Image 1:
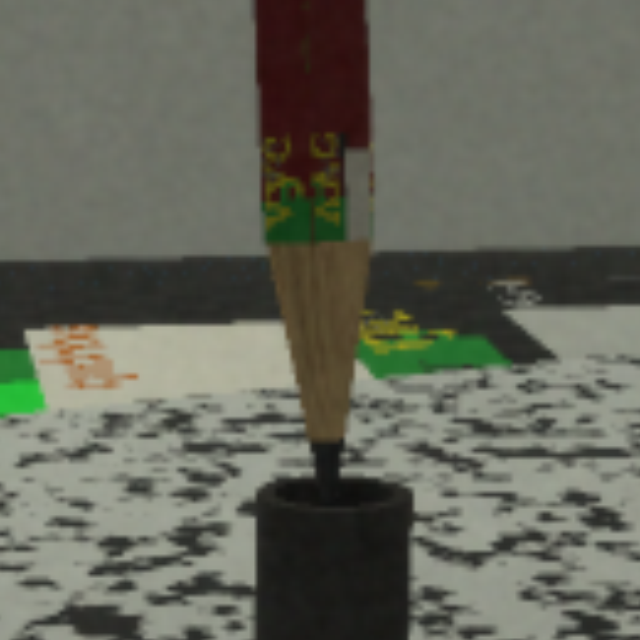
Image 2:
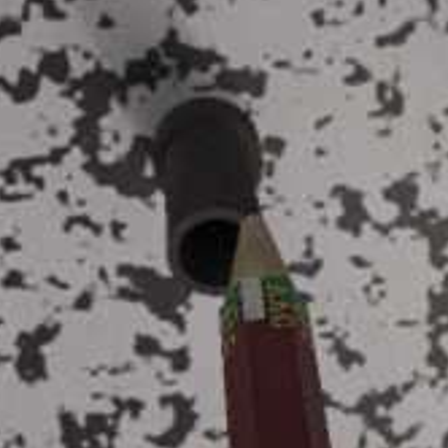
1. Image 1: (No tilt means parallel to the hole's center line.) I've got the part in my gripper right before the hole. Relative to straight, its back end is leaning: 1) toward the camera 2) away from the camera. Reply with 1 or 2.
2
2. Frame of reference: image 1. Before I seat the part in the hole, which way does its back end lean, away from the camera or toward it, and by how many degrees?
Away from the camera, by 7 degrees.
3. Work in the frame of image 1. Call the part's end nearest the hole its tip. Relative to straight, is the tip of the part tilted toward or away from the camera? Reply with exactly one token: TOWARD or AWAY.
TOWARD
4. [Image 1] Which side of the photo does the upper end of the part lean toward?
The left.
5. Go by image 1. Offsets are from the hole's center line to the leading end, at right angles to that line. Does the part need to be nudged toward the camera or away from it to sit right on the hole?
Away from it
